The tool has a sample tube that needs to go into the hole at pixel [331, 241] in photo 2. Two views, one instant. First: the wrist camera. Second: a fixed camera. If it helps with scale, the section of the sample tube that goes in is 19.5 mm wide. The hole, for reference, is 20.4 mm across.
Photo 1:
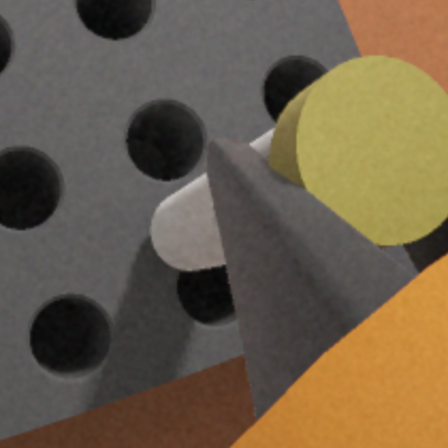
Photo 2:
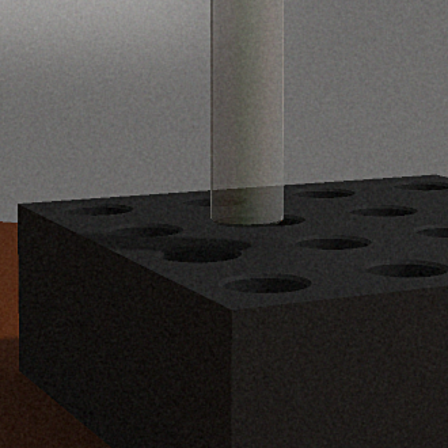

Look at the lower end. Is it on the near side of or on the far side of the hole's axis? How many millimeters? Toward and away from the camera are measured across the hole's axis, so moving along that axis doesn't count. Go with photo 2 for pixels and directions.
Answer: 7.4 mm to the near side
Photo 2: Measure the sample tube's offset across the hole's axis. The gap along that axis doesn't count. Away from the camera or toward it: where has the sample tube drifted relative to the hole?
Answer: Toward it
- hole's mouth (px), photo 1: [165, 141]
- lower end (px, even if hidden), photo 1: [188, 231]
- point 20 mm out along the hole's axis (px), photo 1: [181, 125]
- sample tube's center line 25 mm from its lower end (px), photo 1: [212, 221]
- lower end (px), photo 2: [246, 221]
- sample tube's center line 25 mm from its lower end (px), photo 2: [247, 129]
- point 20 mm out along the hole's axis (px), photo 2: [331, 169]
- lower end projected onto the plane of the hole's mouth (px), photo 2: [246, 246]
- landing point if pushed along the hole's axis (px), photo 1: [183, 233]
